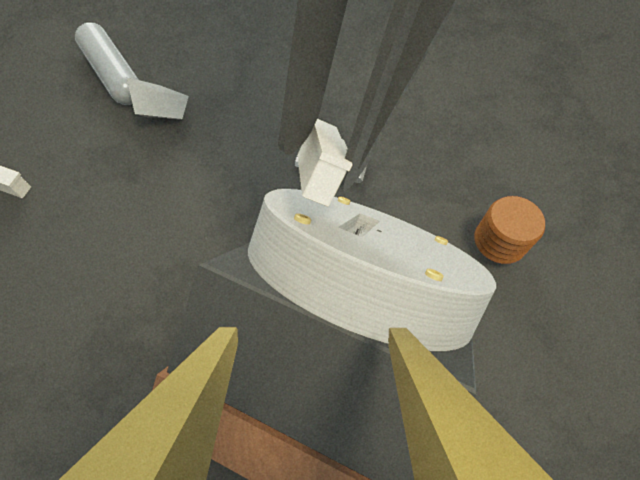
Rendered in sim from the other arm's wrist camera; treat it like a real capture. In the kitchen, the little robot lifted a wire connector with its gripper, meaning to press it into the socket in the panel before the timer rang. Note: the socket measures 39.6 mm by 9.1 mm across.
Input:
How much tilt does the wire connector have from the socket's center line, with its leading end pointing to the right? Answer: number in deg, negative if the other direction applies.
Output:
-6
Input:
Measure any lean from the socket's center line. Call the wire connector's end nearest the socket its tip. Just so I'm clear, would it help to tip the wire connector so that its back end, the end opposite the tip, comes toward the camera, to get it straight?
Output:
No
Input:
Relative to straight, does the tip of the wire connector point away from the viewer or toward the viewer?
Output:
away
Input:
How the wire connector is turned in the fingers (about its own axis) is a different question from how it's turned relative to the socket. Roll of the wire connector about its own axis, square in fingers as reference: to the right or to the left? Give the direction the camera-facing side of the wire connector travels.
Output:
right
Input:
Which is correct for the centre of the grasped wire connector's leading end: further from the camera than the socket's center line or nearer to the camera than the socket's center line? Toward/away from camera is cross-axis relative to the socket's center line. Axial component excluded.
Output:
nearer
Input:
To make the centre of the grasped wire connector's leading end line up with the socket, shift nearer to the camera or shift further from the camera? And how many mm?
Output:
further, 24.4 mm
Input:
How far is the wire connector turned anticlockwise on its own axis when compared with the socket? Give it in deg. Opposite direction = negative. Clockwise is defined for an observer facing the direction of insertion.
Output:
25
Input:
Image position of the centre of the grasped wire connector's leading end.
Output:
(311, 178)
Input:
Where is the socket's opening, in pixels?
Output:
(361, 223)
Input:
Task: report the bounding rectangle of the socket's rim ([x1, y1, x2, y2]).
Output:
[337, 213, 380, 237]
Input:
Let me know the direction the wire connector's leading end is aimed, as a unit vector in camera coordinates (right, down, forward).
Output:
[-0.41, 0.82, 0.39]
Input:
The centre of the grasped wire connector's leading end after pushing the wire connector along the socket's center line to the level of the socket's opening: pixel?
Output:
(298, 216)
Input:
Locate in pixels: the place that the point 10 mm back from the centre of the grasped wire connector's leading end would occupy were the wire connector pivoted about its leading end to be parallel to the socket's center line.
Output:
(321, 149)
